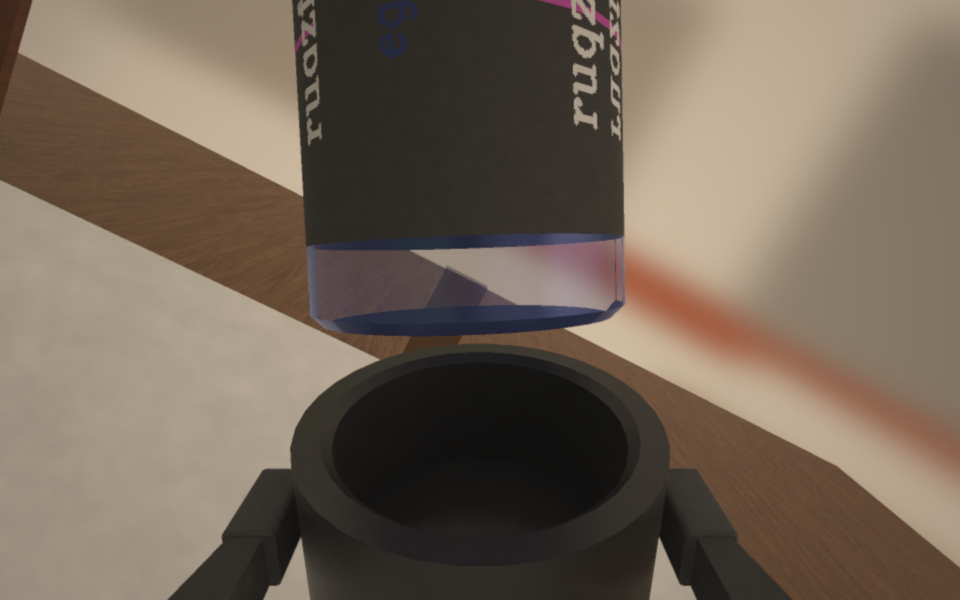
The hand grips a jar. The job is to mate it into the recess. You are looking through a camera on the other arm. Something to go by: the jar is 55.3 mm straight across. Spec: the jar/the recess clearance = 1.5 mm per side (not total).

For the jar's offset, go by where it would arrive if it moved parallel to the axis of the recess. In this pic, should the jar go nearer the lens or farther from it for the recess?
Farther
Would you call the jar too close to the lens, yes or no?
Yes
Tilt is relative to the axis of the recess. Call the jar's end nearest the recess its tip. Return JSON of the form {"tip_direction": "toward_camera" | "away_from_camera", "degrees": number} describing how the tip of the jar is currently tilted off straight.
{"tip_direction": "toward_camera", "degrees": 16.1}
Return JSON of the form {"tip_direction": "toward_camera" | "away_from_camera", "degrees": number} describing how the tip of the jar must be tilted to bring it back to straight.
{"tip_direction": "away_from_camera", "degrees": 16.1}
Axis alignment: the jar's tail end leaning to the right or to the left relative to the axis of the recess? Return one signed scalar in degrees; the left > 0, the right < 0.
2.0
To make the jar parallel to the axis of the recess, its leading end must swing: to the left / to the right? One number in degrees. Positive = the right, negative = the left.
-2.0
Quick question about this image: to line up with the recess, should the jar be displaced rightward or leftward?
It should be displaced rightward.
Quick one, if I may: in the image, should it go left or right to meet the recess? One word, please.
right
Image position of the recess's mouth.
[480, 419]
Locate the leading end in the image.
[468, 316]
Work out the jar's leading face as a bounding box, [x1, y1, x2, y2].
[323, 305, 612, 336]
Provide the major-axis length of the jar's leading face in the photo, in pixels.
289 px
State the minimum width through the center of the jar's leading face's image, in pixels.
30 px
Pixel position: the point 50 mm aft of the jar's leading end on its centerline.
[458, 35]
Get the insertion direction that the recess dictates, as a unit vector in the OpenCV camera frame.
[0.00, 0.94, 0.34]
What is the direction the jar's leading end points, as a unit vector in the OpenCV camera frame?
[0.03, 1.00, 0.07]
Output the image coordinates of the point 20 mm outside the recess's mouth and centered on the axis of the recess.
[480, 327]
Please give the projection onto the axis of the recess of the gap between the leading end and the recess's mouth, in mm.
23.1 mm
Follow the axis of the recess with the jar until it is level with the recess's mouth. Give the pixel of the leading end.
[469, 424]
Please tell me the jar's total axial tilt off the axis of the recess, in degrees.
16.3°
